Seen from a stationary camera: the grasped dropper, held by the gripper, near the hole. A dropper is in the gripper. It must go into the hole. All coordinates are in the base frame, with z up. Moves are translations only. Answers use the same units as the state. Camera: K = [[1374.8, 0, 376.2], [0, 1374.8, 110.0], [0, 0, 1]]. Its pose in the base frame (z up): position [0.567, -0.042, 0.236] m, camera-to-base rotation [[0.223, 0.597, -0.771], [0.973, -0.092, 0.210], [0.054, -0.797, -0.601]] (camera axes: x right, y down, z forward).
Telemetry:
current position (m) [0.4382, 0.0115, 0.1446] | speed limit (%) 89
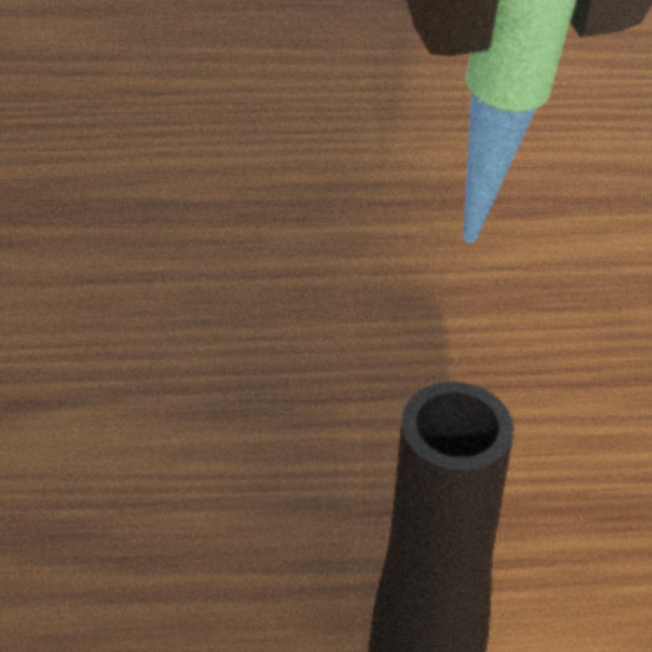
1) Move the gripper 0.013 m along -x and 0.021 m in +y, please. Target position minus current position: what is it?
[-0.0130, 0.0210, 0.0000]
